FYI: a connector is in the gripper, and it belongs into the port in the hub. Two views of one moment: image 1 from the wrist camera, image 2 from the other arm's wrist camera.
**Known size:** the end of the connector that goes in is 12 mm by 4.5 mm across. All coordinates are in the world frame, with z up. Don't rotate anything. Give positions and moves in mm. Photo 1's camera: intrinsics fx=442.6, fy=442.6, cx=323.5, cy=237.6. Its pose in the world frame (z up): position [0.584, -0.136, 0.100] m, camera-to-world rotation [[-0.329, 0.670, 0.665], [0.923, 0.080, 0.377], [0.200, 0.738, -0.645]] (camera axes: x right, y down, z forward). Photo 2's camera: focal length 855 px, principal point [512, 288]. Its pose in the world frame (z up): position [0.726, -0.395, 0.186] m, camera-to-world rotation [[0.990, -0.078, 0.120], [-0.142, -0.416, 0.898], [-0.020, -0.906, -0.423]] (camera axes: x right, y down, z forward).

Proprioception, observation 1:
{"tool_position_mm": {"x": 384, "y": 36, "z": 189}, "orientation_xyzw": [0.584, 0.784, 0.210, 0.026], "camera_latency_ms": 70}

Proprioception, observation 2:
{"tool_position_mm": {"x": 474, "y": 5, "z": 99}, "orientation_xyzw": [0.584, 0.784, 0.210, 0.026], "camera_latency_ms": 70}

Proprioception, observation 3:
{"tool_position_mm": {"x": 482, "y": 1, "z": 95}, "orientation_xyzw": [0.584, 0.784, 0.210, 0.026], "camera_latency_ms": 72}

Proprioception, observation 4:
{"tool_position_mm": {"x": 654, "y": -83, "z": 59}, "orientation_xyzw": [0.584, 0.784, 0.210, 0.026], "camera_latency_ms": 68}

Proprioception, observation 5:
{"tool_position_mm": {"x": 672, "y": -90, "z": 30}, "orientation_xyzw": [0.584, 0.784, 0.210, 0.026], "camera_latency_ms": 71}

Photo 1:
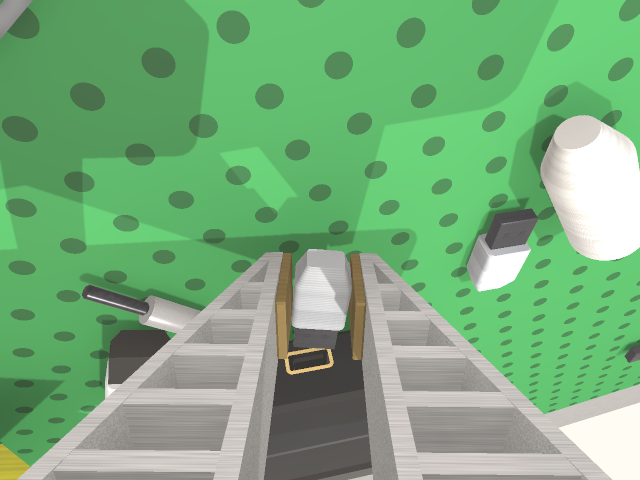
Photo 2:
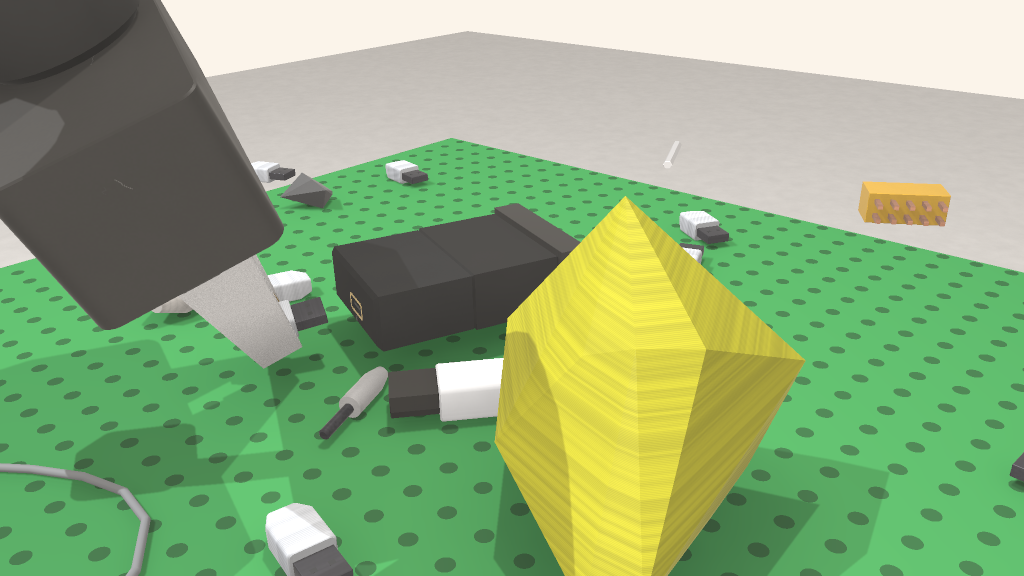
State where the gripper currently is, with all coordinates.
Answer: {"x": 672, "y": -90, "z": 30}
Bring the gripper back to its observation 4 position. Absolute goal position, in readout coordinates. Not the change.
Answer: {"x": 654, "y": -83, "z": 59}
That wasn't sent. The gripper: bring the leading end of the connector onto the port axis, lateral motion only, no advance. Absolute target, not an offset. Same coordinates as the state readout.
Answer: {"x": 673, "y": -91, "z": 29}
